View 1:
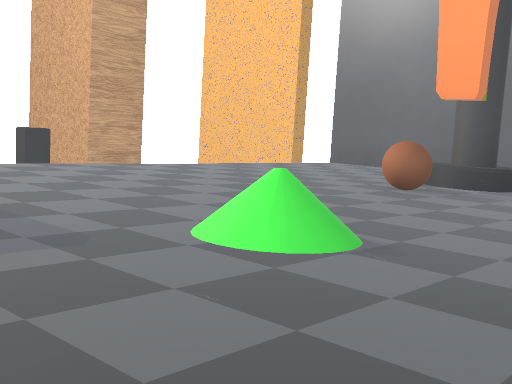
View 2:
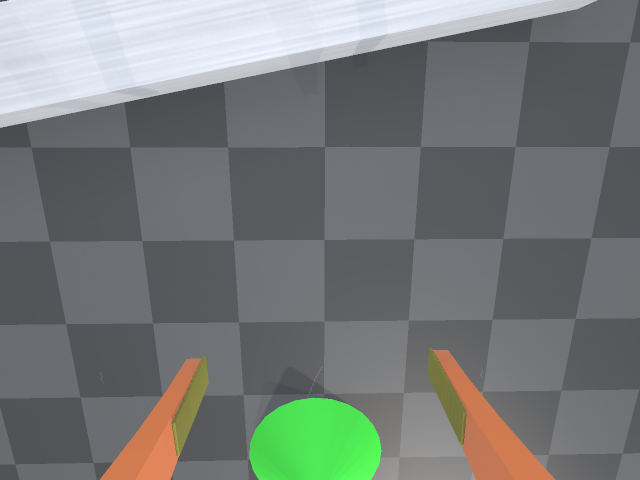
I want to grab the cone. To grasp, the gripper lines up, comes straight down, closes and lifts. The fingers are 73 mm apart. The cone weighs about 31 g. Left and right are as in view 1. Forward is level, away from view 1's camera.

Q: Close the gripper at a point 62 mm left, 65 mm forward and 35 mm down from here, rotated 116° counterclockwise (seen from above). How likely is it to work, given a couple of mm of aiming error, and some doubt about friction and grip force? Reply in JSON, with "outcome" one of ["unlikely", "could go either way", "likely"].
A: {"outcome": "unlikely"}
